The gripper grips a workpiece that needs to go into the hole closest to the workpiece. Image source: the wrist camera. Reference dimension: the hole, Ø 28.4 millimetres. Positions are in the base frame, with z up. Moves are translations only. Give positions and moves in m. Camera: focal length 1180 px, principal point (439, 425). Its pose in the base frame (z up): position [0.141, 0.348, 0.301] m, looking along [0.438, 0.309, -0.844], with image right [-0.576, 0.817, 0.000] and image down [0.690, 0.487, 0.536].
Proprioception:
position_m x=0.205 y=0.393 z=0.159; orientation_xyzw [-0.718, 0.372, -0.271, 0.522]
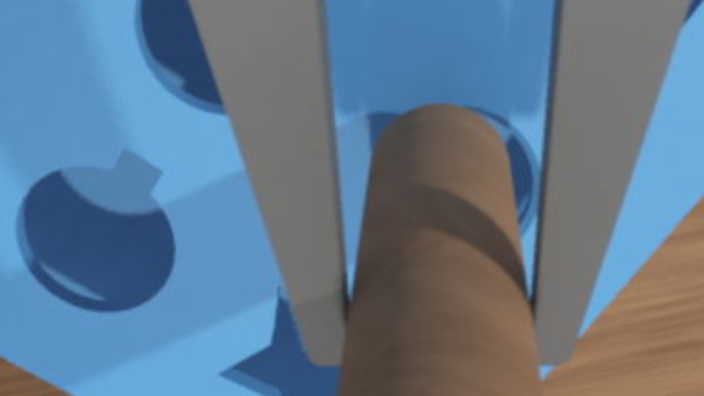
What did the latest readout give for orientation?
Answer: [-0.718, 0.372, -0.271, 0.522]

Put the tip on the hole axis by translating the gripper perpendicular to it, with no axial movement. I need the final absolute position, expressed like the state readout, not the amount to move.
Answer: x=0.209 y=0.399 z=0.159
